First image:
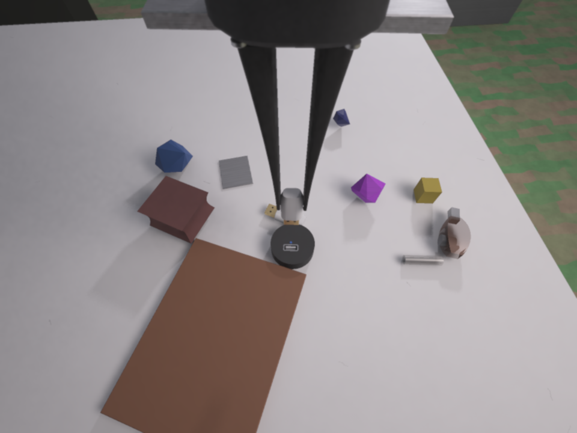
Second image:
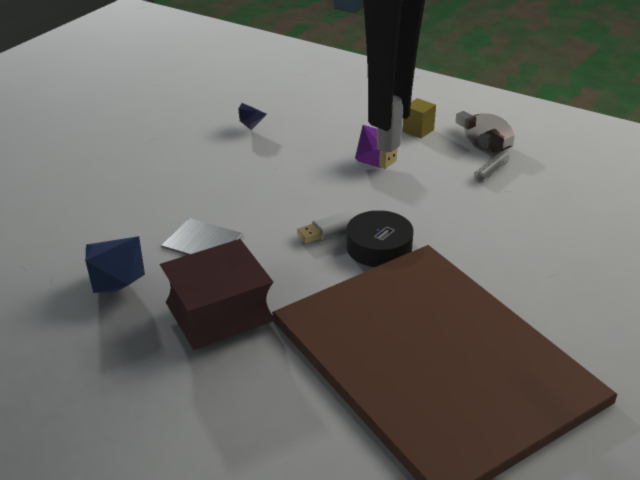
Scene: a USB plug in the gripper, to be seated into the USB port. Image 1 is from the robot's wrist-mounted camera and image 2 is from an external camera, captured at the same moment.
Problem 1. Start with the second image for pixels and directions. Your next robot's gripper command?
It's lined up and straight, so guide it straight in.
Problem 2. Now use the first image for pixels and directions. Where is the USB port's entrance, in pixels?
(290, 247)
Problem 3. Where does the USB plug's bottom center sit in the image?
(291, 222)
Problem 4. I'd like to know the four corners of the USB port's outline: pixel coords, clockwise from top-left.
(284, 245), (297, 245), (297, 250), (284, 249)
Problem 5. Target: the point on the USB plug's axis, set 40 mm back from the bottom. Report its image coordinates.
(292, 194)
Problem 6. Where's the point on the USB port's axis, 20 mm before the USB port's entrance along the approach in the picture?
(291, 238)
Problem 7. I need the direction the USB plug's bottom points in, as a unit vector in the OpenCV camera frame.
[0.00, 0.49, 0.87]
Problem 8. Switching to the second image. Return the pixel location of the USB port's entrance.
(384, 233)
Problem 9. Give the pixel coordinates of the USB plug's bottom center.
(388, 164)
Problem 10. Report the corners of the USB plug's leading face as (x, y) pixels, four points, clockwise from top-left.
(379, 166), (390, 158), (396, 161), (385, 169)
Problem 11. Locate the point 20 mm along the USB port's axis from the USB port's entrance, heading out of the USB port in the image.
(385, 207)
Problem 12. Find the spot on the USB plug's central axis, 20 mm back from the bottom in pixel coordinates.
(389, 134)
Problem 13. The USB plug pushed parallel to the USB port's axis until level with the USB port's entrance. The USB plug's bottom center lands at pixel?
(384, 233)
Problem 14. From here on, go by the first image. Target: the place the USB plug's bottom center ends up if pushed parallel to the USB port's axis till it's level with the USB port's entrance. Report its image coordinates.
(290, 247)
